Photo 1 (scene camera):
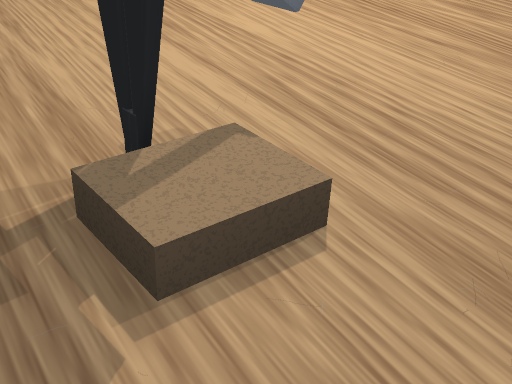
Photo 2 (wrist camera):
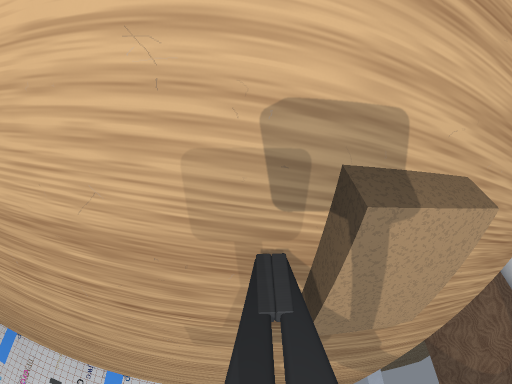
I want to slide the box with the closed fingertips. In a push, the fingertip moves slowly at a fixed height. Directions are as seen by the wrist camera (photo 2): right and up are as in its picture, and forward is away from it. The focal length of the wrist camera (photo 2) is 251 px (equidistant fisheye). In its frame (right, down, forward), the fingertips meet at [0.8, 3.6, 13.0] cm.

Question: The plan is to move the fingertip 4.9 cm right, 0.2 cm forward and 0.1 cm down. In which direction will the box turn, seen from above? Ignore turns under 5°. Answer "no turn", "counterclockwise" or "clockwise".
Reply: no turn

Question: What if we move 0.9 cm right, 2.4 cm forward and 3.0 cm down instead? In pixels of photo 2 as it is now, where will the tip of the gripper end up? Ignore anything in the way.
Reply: [281, 292]

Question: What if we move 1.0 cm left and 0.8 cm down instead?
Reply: [252, 273]

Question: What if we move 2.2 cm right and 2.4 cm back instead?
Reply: [323, 271]

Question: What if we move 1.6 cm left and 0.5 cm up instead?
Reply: [240, 250]
